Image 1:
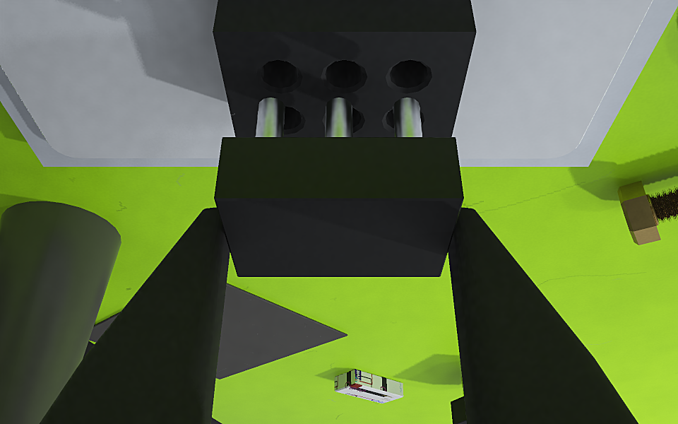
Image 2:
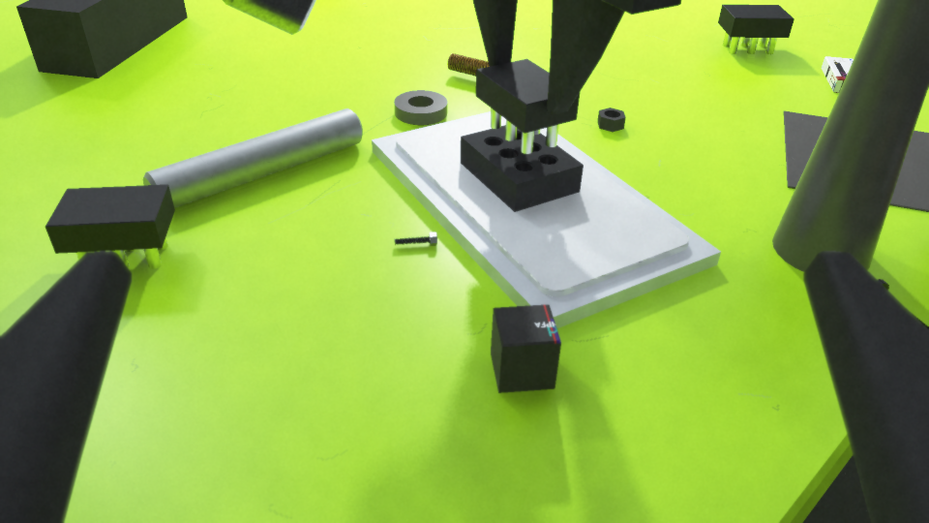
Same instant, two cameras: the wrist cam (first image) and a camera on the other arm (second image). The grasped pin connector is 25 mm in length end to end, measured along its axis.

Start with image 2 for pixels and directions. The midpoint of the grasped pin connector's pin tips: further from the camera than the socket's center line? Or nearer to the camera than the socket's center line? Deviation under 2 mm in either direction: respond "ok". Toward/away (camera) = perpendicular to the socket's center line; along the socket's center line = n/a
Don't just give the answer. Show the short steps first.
Image 2: leading end at [522, 135], socket at [520, 150]
Image 1: leading end at [338, 129], socket at [343, 99]
Let g be the gap along the axis, d the offset away from image 2's camera, and s the offset to the right in image 2
s ≈ 0.5 mm
In image 2 it looks 6.2 mm out along the axis: 0.88 g + 0.48 d = 6.2
In image 1 it looks -1.0 mm across the axis (right is positive): 0.81 d - 0.59 s = -1.0
Solving: g = 7.5 mm, d = -0.9 mm
Answer: ok

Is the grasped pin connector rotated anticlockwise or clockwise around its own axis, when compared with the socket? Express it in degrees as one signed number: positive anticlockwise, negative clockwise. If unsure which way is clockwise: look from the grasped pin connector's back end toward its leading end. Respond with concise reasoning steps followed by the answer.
Across its leading end, its midline runs from [507, 139] to [537, 131]
Matched to the socket, that would run from [507, 139] to [537, 131]
So it's rolled about 0°
Answer: 0
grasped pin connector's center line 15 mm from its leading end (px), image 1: [338, 195]
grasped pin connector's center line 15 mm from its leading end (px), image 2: [525, 102]
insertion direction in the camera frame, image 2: [-0.03, 0.80, 0.60]
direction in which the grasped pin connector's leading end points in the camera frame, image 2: [-0.02, 0.80, 0.60]
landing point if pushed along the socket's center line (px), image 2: [521, 151]
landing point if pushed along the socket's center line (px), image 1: [339, 99]
